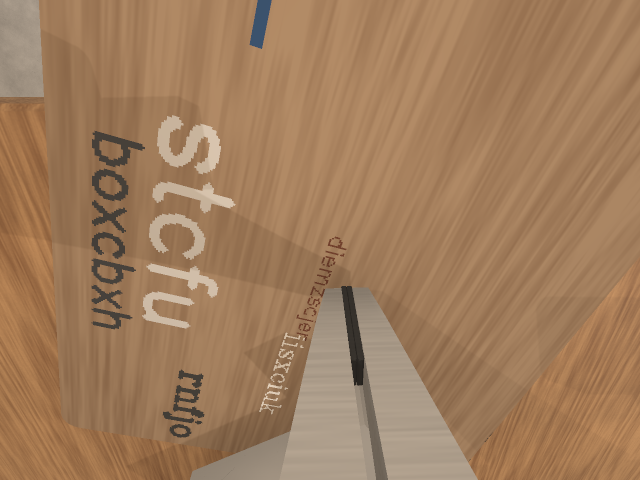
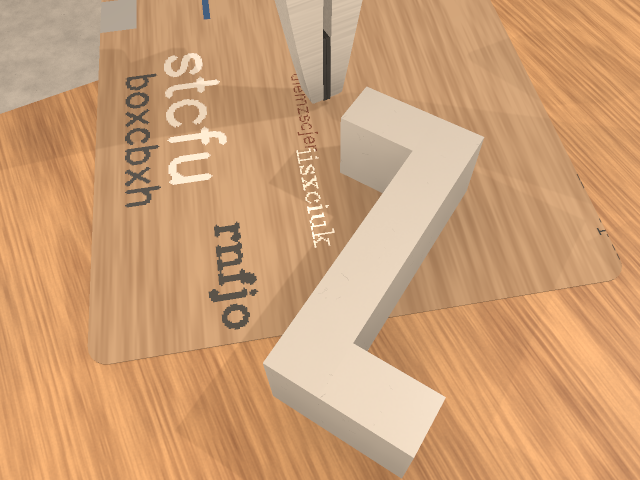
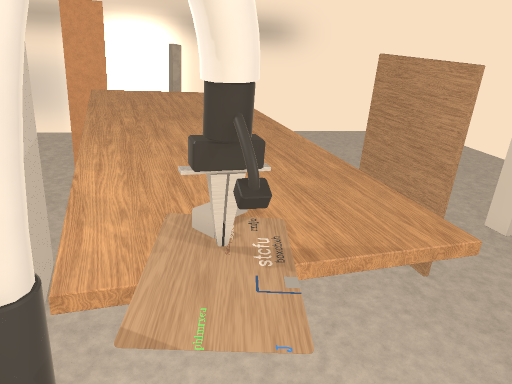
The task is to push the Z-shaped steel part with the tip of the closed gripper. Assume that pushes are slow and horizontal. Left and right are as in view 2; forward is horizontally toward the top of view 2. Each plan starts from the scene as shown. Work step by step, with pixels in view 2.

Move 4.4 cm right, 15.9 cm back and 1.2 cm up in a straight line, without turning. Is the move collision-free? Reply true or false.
Path of the gripper's tip: (321, 92) to (462, 434)
Height above the table: 0.5 cm to 1.8 cm
After 2.7 cm, a finger hits the Z-shaped steel part at (366, 86).
Answer: false

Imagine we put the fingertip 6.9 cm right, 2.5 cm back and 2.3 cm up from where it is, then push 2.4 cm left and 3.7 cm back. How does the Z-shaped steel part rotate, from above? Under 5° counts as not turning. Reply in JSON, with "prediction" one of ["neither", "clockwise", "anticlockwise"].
Center of mass: (382, 262)
Path: (487, 93) to (438, 165)
The line of the push goes through the center of mass.
That leaves almost no lever to turn it.
Answer: {"prediction": "neither"}
